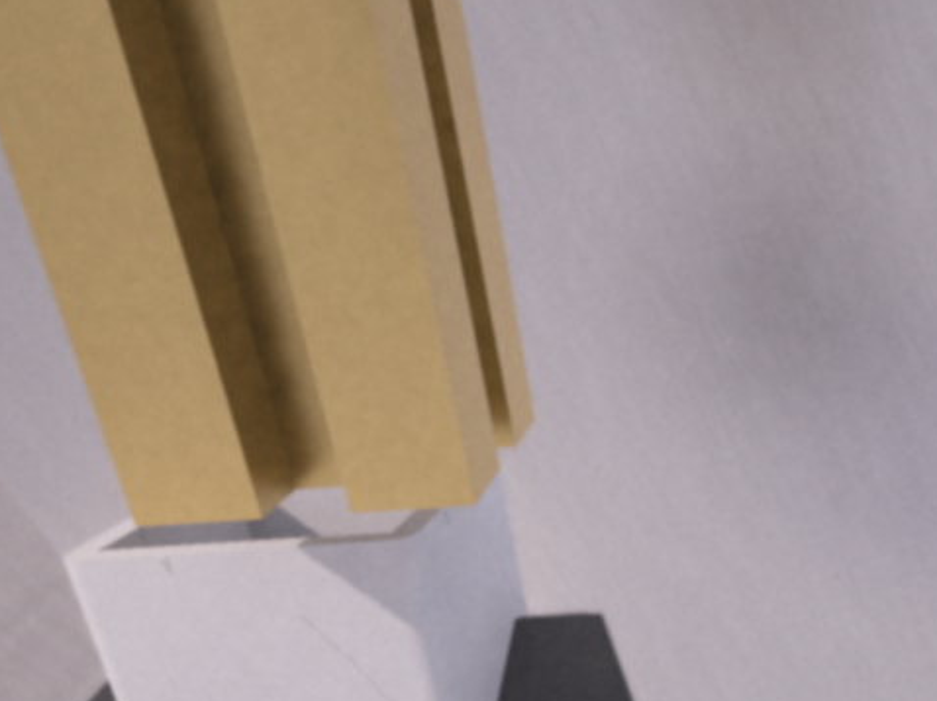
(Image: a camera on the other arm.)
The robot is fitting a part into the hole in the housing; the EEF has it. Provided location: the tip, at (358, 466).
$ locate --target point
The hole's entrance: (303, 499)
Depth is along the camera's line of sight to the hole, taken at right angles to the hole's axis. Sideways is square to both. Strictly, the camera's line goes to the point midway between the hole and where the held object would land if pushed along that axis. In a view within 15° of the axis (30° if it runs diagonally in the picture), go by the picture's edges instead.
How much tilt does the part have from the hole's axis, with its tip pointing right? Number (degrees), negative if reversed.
0
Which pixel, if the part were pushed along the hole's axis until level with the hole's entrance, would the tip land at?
(375, 535)
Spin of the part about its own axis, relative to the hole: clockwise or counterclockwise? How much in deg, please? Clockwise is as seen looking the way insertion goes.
counterclockwise, 2°
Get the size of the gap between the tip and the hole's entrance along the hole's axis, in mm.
3.6 mm
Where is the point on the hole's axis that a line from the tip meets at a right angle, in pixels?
(286, 437)
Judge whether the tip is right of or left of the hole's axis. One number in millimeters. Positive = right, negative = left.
3.1
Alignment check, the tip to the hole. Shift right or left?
left
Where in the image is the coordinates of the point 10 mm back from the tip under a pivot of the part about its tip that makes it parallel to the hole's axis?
(305, 257)
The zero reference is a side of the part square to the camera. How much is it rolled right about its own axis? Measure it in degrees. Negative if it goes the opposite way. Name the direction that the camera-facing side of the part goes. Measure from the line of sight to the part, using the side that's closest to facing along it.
-21
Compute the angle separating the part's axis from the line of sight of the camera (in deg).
75°
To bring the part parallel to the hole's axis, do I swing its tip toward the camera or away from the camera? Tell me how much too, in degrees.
toward, 2°
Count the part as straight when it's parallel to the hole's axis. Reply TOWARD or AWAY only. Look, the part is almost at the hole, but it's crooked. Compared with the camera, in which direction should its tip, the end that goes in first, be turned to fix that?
TOWARD
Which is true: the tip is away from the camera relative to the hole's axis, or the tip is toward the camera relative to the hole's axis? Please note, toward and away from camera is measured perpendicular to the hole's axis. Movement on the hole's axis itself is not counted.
toward
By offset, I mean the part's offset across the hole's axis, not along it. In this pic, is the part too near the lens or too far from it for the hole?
Too near
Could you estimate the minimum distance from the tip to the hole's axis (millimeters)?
10.7 mm
